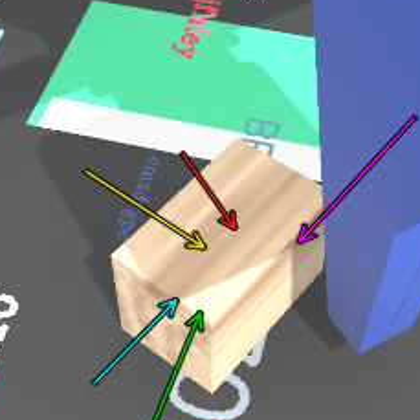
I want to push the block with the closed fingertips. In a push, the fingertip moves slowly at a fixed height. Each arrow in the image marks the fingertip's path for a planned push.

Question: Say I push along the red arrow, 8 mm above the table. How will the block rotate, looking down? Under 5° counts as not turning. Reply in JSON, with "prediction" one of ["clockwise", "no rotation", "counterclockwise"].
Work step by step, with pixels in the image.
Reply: The push goes from (182, 153) to (234, 228).
In the image, it goes mostly down.
The center of mass is at (225, 263). Projected to the push's height, it's at (224, 276).
The push's line passes right of the center of mass.
Pushing down, right of the center of mass, turns it clockwise.
Answer: {"prediction": "clockwise"}
